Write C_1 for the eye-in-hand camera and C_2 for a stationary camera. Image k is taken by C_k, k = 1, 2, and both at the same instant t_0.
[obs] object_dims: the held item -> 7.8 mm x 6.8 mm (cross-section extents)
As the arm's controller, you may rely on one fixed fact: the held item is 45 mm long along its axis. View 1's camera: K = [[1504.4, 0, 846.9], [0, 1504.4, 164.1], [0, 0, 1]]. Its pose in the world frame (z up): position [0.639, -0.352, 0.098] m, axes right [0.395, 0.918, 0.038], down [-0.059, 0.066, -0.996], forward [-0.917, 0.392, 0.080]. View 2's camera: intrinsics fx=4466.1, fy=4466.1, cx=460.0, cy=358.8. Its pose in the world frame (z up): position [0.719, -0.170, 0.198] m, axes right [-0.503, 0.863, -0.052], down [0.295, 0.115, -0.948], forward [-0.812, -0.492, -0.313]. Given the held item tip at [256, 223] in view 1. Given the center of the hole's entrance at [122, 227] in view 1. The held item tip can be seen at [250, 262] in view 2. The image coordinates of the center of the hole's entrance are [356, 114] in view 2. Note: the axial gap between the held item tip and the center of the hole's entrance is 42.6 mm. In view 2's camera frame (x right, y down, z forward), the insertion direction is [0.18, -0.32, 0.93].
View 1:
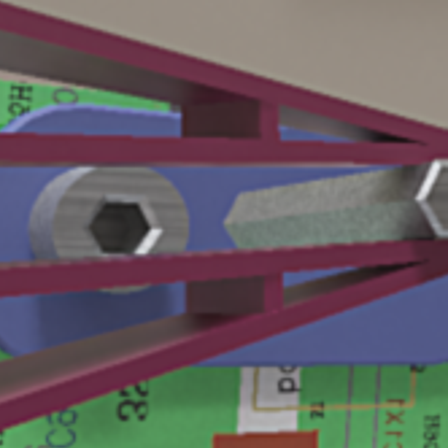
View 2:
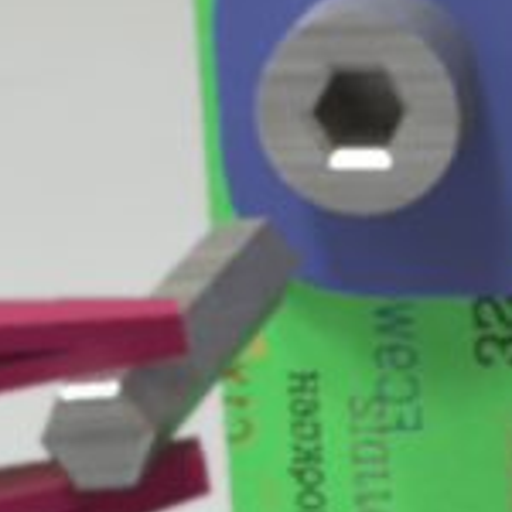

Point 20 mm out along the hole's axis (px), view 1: [177, 227]
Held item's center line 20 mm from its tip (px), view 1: [335, 213]
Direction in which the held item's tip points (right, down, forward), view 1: [-0.69, 0.08, 0.72]
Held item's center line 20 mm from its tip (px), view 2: [187, 334]
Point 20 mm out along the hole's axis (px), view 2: [306, 182]
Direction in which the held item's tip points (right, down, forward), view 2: [0.18, -0.27, 0.95]
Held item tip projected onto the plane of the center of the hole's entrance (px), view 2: [363, 109]
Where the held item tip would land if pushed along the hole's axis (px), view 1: [128, 224]
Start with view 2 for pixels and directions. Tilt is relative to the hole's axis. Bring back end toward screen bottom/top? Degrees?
Toward screen bottom, 3°
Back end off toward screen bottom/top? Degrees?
Toward screen top, 3°
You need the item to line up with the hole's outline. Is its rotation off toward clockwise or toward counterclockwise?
It's off toward counterclockwise.
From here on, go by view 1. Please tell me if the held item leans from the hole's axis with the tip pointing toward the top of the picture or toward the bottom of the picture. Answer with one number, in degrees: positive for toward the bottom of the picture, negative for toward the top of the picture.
3
